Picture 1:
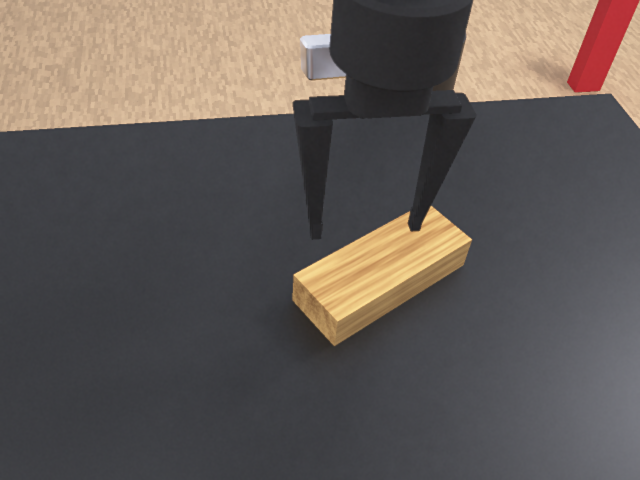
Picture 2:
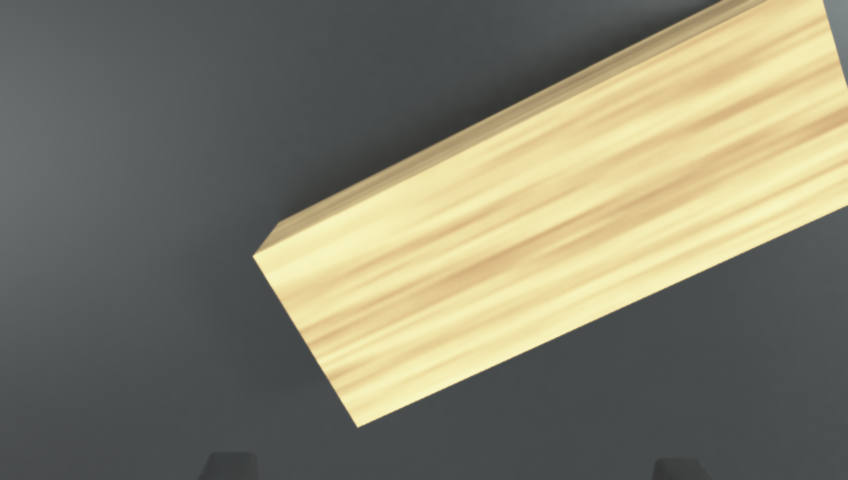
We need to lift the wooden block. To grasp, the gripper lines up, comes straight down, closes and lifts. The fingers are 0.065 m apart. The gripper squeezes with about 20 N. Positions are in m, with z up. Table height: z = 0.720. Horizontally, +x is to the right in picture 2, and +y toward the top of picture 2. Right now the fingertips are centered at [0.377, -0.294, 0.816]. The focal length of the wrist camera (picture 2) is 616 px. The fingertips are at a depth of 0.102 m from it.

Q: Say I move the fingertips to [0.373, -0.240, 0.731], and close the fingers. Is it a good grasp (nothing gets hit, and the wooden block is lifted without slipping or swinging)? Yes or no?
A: No
